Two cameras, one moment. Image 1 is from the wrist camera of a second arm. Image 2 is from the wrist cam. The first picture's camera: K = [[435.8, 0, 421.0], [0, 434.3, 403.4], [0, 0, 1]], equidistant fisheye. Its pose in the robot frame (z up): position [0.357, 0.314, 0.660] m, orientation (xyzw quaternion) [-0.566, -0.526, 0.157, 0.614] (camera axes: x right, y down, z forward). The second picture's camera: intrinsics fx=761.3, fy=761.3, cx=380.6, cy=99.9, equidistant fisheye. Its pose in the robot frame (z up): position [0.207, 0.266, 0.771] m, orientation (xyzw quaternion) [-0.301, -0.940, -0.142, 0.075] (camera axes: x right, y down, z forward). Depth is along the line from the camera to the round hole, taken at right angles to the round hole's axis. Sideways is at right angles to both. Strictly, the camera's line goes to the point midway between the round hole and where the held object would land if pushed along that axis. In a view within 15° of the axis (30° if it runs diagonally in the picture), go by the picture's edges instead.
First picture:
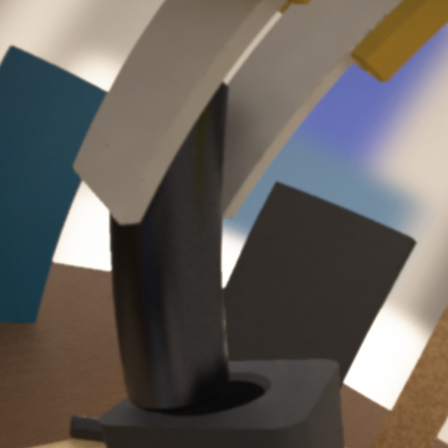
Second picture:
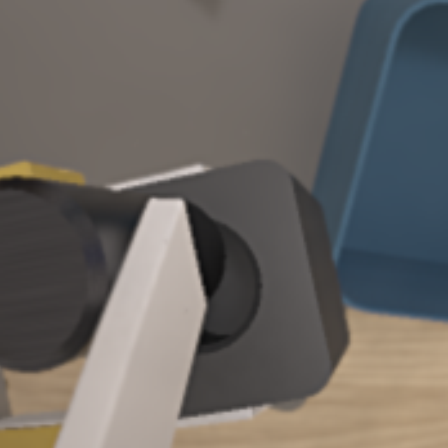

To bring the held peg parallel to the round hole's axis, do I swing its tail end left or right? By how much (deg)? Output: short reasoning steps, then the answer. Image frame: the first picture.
Leading end at (179, 394)
50 mm back along its center line: (165, 180)
If it were straight, that would be at (156, 183)
The difference has a component of 9.2 px right
At about 4.36 px/mm, that's 9.2 / 4.36 = 2.1 mm
Its tail end leans asin(2.1 / 50) = 2° that way, so its leading end points left
So: 2° left
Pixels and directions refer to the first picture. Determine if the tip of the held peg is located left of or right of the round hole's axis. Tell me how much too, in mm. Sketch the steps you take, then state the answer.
Leading end at (179, 394), round hole at (211, 391)
Gap along the axis ≈ 0.8 mm
Pushed straight in, it lands at (180, 397)
Its miss has a component of 31.9 px left
Scale that way ≈ 3.96 px/mm
Offset = 31.9 / 3.96 = 8.1 mm
So: 8.1 mm left
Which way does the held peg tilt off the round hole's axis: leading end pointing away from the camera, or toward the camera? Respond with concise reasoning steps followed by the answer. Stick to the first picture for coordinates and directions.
If it were straight, the held peg would be seen about 73° from end-on
It's seen about 70° from end-on
Its tail end leans 73 - 70 = 3° toward the camera, so its leading end points away from the camera
So: away
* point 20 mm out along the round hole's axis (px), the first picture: (199, 310)
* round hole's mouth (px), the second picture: (193, 285)
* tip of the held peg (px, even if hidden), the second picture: (170, 256)
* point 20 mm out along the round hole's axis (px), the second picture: (167, 286)
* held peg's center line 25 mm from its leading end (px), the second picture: (132, 261)
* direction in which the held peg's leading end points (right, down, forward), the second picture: [0.02, 0.16, 0.99]
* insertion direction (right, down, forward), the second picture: [0.01, 0.22, 0.98]
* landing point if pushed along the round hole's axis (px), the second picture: (171, 256)
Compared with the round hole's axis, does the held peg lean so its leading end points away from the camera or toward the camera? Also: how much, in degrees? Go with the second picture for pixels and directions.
0°
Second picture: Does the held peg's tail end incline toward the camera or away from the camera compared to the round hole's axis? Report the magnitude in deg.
0°
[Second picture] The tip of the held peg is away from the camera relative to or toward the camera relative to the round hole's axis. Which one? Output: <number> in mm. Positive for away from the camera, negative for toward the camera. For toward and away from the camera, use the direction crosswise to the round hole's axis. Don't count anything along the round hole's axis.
5.1
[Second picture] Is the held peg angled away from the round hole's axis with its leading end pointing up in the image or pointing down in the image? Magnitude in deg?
4° up
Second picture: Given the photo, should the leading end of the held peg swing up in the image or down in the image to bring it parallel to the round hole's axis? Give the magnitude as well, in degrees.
4° down
